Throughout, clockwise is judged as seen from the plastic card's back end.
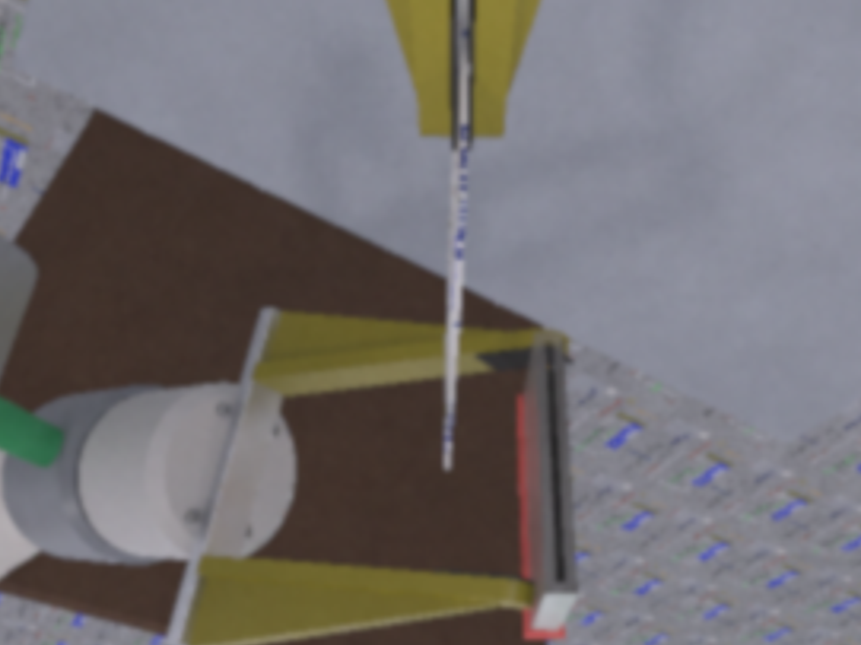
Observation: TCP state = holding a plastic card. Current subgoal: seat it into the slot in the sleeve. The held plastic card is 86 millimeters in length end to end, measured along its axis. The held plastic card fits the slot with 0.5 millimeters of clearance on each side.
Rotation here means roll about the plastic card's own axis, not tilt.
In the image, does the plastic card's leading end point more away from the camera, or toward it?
away
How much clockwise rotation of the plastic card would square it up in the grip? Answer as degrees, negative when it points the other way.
0.0
